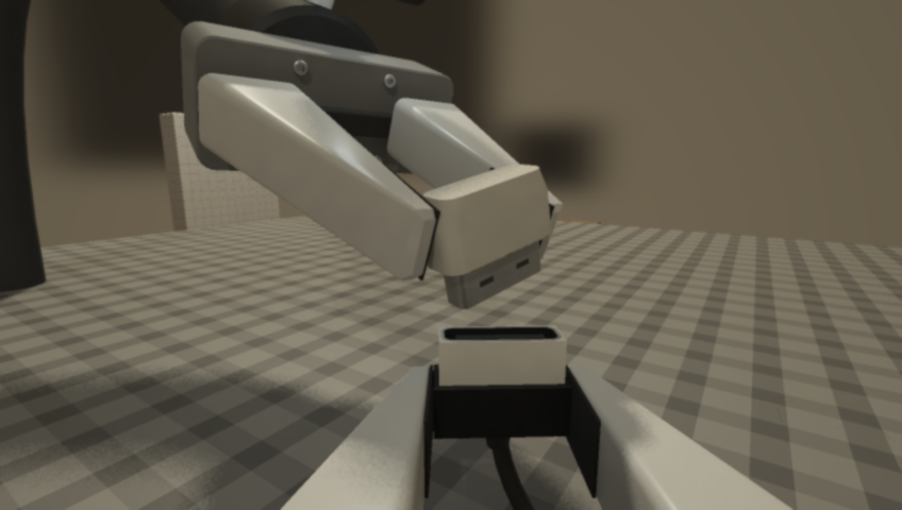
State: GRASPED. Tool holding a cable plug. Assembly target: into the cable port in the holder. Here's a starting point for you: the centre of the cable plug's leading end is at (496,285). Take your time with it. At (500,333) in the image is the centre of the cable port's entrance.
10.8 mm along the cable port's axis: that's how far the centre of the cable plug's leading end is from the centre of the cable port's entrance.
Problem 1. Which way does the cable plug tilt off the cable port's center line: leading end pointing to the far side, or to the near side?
far side
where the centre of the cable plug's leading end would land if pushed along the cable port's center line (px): (495,325)
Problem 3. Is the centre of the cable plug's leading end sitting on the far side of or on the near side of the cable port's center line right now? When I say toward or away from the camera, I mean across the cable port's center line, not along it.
far side
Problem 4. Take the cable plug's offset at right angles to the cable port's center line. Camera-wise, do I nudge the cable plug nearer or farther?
nearer
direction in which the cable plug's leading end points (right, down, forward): [0.15, 0.91, 0.38]
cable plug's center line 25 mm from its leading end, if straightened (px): (498,184)
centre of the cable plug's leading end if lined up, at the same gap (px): (501,290)
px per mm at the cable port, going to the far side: 1.5
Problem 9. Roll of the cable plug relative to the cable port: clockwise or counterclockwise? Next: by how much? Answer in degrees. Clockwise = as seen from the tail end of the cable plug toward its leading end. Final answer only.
counterclockwise, 34°
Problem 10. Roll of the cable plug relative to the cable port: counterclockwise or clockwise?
counterclockwise
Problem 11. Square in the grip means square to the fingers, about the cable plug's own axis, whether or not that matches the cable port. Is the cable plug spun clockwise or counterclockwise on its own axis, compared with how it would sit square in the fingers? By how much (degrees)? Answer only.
counterclockwise, 1°
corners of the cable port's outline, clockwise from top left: (443,328), (551,327), (560,339), (444,340)
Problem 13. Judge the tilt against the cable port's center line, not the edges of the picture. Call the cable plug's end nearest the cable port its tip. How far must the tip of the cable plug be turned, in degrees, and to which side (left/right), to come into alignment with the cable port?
7 degrees, left
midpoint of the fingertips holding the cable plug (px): (492,241)
